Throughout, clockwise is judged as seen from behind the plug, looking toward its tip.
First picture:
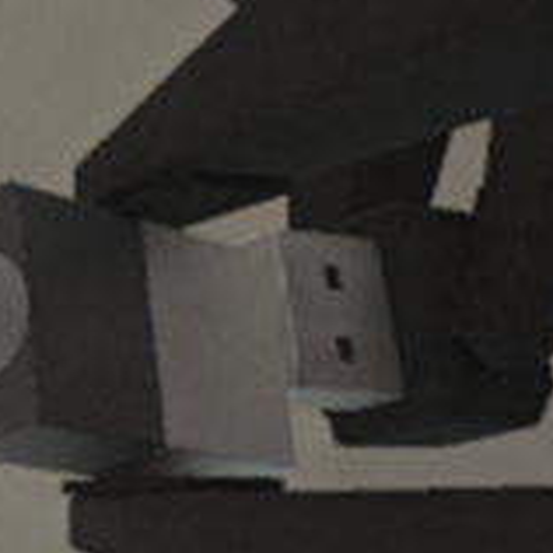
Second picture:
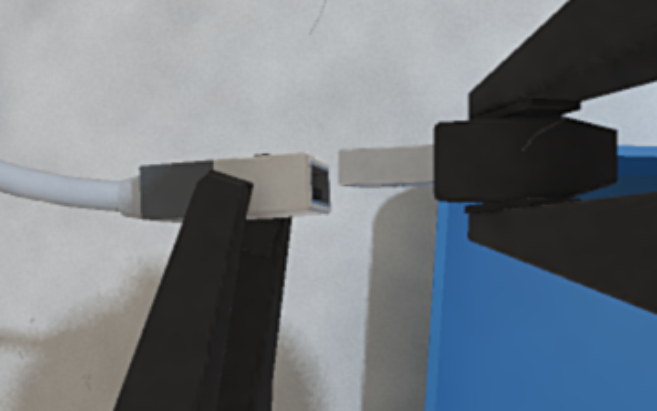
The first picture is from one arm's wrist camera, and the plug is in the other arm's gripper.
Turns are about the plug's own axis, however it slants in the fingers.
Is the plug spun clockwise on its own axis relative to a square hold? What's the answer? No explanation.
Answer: No
